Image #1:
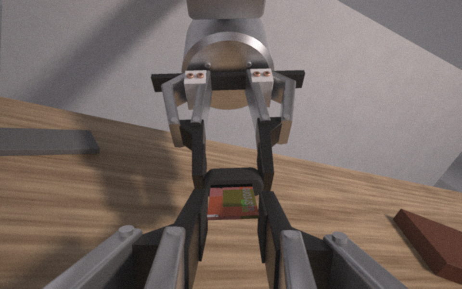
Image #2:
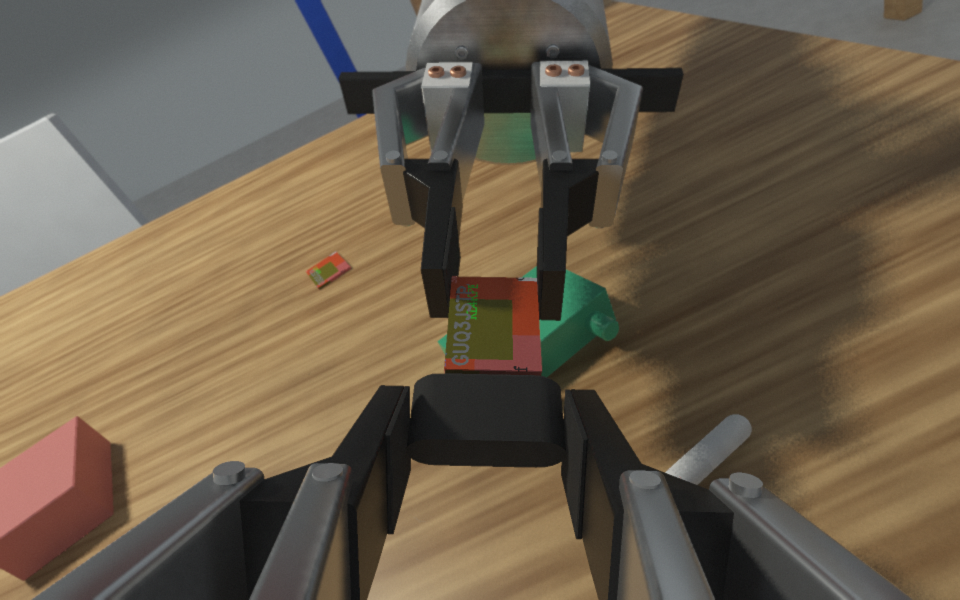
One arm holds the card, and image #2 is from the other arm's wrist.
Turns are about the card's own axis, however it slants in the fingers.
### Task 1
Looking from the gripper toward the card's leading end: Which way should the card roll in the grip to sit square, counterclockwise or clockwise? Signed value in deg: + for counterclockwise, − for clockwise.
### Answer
-3
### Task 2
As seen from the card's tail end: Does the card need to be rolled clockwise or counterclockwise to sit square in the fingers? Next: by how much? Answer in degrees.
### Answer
Clockwise, 3°
